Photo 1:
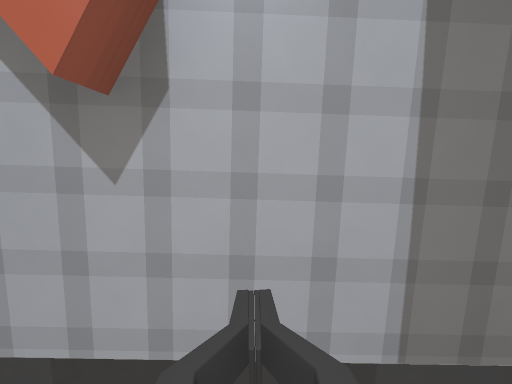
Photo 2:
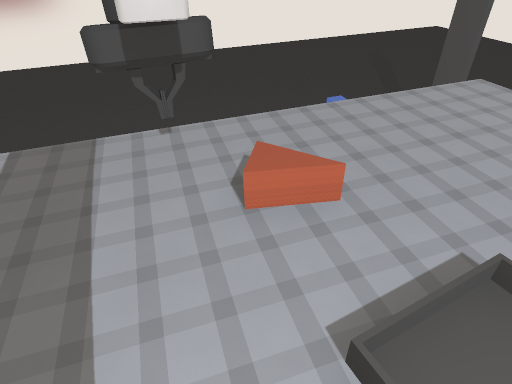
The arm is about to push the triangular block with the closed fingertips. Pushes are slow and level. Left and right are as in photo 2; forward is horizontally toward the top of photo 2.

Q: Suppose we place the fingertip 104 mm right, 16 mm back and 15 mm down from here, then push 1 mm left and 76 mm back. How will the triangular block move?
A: It slides, and turns counterclockwise by about 30° (seen from above).
